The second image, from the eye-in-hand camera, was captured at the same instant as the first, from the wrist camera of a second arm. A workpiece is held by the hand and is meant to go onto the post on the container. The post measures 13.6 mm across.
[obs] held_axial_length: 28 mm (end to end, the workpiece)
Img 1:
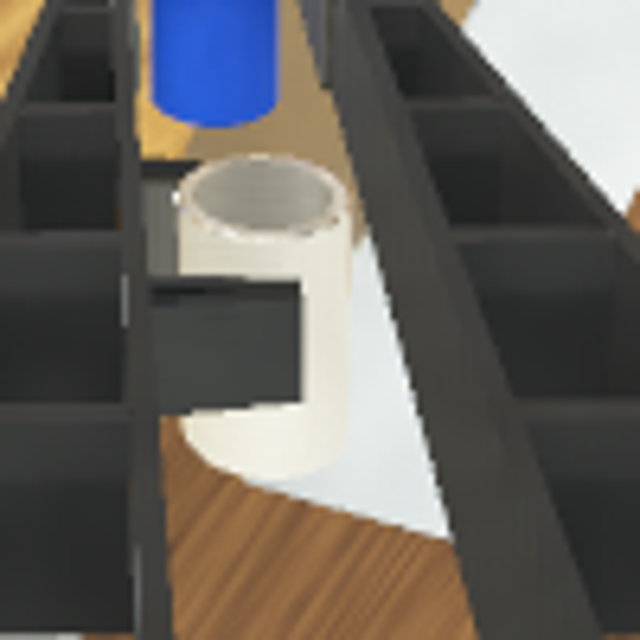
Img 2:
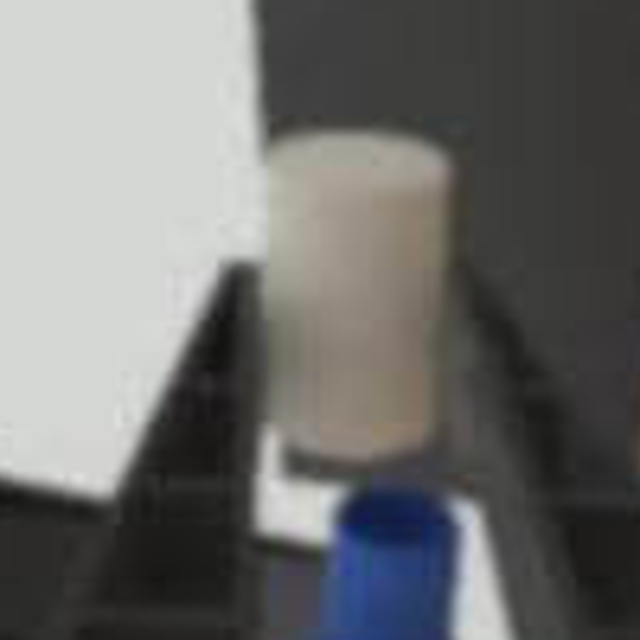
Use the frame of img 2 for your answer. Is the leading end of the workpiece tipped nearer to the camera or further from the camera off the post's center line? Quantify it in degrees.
nearer, 1°
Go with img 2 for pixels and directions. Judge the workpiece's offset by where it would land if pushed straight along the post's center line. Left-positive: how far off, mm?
5.8 mm
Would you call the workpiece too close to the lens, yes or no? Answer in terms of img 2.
No
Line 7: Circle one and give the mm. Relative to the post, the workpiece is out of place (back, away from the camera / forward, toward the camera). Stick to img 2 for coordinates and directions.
Back, away from the camera, 4.4 mm
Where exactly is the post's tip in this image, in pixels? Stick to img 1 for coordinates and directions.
(213, 97)
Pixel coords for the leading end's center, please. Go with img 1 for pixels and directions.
(263, 194)
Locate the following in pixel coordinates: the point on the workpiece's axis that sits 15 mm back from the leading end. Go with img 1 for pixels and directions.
(264, 319)
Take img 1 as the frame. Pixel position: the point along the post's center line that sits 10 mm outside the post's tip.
(213, 179)
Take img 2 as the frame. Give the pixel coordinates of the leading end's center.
(347, 416)
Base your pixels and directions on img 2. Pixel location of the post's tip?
(397, 517)
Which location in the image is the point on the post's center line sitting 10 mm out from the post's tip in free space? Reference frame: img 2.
(404, 430)
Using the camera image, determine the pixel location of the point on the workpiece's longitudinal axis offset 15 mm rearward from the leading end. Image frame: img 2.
(351, 283)
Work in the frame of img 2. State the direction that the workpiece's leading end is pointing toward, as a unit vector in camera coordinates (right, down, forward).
[0.02, 0.96, 0.27]
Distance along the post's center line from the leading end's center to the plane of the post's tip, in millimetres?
8.6 mm
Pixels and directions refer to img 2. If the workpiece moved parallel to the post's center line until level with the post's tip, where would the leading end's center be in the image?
(342, 489)
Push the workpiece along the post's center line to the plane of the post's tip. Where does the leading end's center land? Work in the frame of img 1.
(263, 122)
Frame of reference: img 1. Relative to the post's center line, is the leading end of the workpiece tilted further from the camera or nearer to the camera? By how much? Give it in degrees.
further, 2°
